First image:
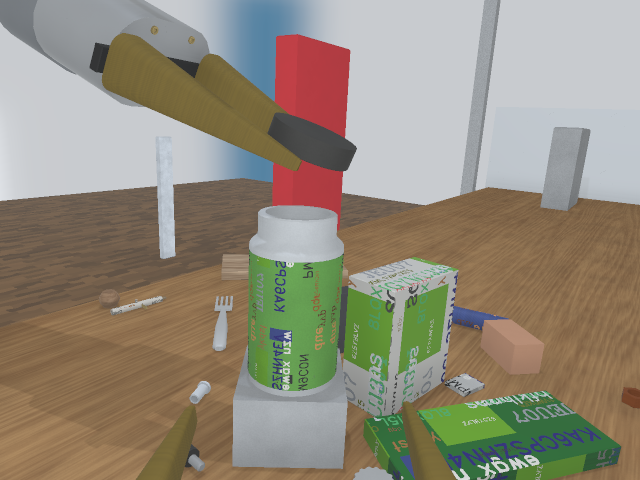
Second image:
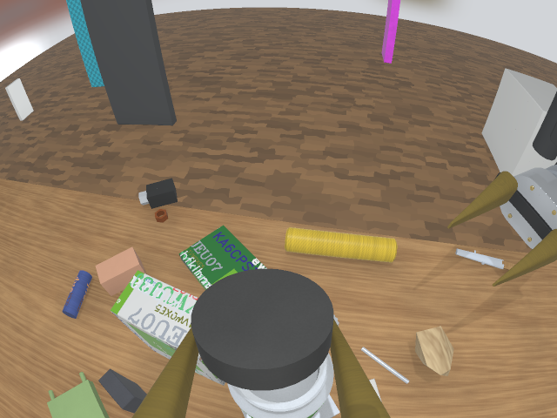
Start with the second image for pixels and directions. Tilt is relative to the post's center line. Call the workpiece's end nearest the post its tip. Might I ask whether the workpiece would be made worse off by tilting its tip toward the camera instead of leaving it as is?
Yes
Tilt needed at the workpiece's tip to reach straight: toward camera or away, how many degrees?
Away, 21°
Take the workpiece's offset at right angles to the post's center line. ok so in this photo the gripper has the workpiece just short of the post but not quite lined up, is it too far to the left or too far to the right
too far to the left
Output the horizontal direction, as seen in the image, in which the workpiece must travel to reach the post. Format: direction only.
right
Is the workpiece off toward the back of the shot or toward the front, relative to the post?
Toward the back
